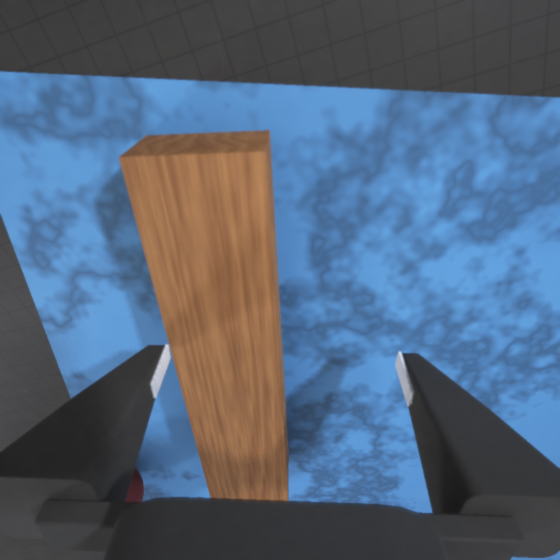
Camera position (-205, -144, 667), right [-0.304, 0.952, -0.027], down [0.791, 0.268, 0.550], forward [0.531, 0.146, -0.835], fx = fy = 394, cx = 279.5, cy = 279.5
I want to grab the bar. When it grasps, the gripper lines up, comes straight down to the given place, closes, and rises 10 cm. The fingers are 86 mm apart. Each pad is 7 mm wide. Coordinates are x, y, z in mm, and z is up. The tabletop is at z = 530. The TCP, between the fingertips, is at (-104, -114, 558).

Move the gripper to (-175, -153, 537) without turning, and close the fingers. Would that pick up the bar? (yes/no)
no

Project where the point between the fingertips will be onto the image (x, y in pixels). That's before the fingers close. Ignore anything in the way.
(234, 121)

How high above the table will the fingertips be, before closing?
7 mm

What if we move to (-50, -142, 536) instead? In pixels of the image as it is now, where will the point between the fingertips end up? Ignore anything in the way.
(194, 384)

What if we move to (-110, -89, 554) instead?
(346, 351)
